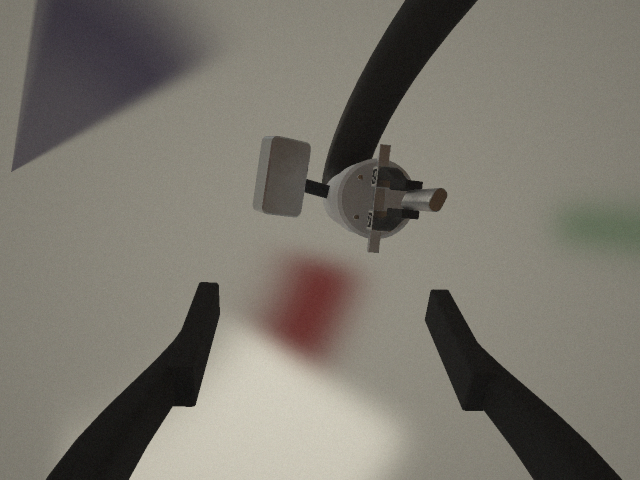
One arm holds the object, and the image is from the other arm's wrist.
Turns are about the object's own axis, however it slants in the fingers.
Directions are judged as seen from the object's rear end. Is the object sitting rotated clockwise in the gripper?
No

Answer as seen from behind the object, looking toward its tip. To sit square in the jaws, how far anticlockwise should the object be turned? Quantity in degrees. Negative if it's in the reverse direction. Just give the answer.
-21

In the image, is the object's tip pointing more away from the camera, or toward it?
Toward
